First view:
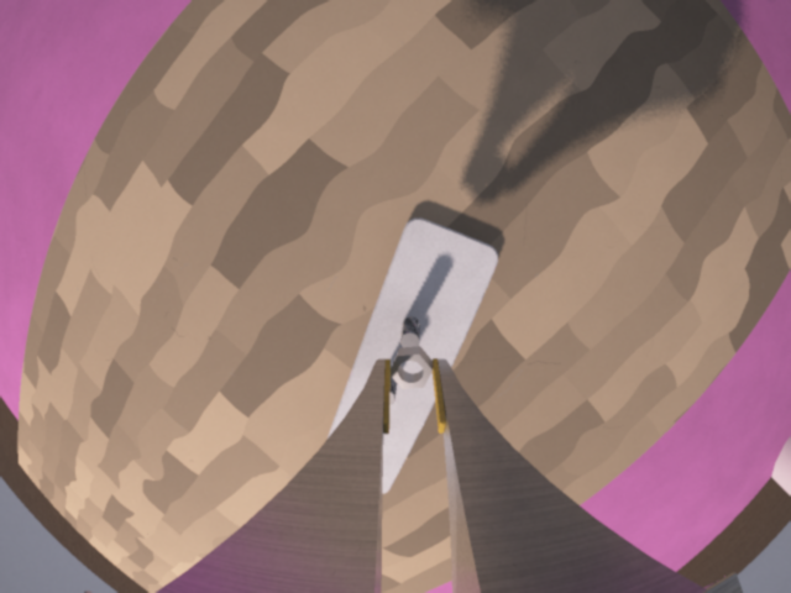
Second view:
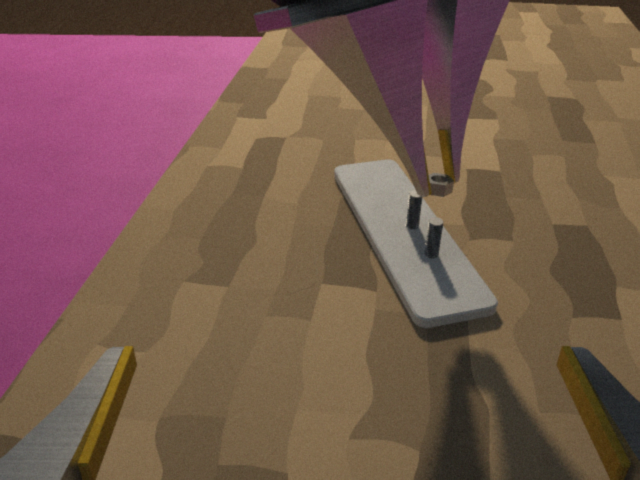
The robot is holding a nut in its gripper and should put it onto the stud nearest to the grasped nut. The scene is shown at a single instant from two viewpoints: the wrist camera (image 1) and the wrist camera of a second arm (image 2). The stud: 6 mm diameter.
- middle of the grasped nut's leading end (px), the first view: (412, 362)
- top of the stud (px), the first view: (410, 341)
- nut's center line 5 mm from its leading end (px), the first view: (410, 372)
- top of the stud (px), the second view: (436, 221)
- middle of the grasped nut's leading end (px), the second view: (437, 190)
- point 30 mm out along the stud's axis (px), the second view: (445, 153)
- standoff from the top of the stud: 14.0 mm
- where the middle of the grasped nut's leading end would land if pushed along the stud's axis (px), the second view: (433, 220)
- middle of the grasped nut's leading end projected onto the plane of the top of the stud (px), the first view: (412, 343)
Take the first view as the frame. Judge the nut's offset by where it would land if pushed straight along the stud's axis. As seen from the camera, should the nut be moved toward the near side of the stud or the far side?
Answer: near
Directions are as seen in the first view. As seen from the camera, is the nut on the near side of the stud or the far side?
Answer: far
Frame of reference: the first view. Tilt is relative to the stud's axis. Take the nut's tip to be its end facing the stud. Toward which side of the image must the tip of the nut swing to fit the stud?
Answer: Left
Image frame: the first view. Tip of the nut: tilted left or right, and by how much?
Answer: Right by 4°
